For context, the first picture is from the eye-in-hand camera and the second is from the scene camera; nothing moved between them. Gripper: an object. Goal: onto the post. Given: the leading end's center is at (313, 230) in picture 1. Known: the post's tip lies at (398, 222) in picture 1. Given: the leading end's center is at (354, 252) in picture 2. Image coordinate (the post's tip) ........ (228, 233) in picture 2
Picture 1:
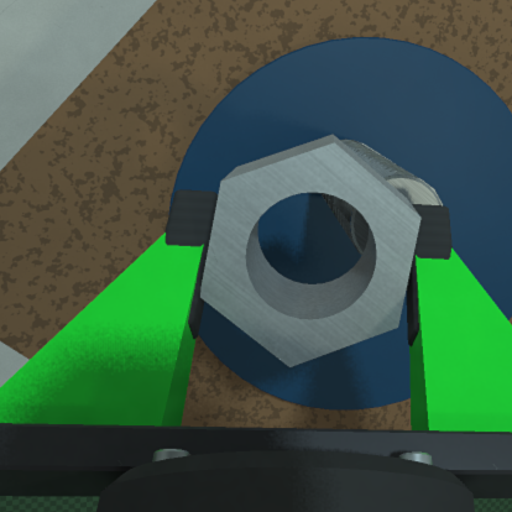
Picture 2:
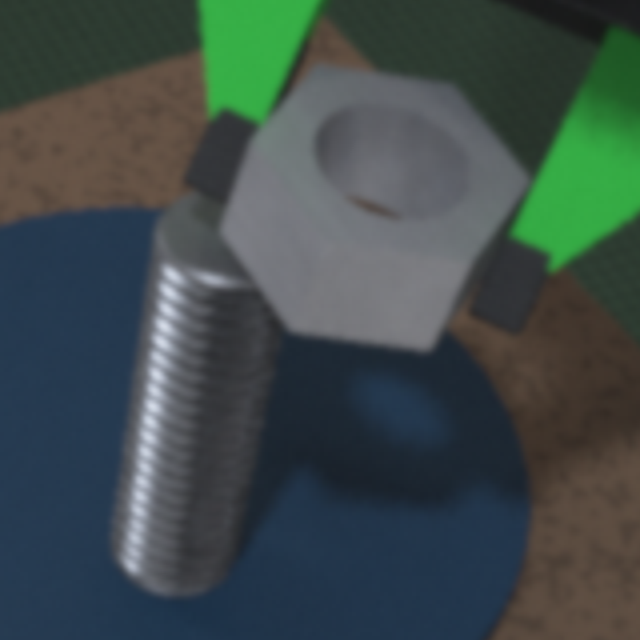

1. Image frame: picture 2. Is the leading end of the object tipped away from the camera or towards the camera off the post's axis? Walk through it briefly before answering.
Leading end at (354, 252)
20 mm back along its center line: (391, 162)
If it were straight, that would be at (376, 155)
The difference has a component of 3.4 px towards the camera
At about 4.23 px/mm, that's 3.4 / 4.23 = 0.8 mm
Its rear end leans asin(0.8 / 20) = 2° that way, so its leading end points away from the camera
=> away
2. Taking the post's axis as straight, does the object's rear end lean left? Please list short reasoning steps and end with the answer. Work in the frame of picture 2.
Leading end at (354, 252)
20 mm back along its center line: (391, 162)
If it were straight, that would be at (376, 155)
The difference has a component of 16.1 px right
At about 6.57 px/mm, that's 16.1 / 6.57 = 2.5 mm
Its rear end leans asin(2.5 / 20) = 7° that way, so its leading end points left
=> no
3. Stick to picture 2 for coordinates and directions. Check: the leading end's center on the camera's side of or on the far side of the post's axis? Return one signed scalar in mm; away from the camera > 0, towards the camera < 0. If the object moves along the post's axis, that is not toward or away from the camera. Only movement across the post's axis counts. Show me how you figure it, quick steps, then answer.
Picture 2: leading end at (354, 252), post at (228, 233)
Picture 1: leading end at (313, 230), post at (398, 222)
Let g be the gap along the axis, d the offset away from picture 2's camera, and s the offset to the right in picture 2
s ≈ 20.4 mm
In picture 2 it looks 0.2 mm out along the axis: 0.75 g + 0.66 d - 0.02 s = 0.2
In picture 1 it looks 14.5 mm across the axis (down is positive): 0.59 d + 0.8 s = 14.5
Solving: g = 3.5 mm, d = -3.1 mm
=> -3.1
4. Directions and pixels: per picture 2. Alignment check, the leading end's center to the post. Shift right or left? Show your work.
Leading end at (354, 252), post at (228, 233)
Gap along the axis ≈ 3.7 mm
Pushed straight on, it lands at (350, 269)
Its miss has a component of 126.7 px right
Scale that way ≈ 6.21 px/mm
Offset = 126.7 / 6.21 = 20.4 mm
=> left
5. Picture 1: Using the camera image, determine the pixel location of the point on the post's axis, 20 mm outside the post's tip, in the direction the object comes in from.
(422, 246)
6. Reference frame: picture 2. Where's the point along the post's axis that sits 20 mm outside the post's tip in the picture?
(244, 137)
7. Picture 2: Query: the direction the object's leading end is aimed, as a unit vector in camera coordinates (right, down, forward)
[-0.16, 0.56, 0.81]
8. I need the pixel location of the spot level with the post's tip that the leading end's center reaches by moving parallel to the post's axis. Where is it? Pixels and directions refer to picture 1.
(312, 226)
